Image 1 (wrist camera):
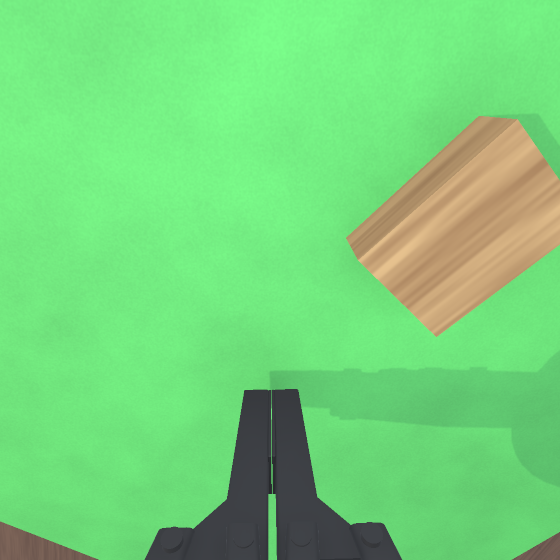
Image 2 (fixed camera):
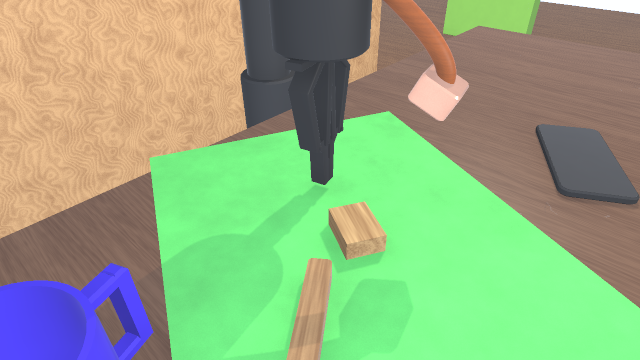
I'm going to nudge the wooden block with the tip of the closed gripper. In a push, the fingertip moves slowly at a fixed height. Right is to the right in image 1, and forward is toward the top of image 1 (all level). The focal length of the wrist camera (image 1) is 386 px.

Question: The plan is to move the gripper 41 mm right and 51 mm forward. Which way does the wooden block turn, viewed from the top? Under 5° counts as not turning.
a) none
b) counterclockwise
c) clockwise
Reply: a

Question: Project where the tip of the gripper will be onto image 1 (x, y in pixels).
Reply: [414, 265]
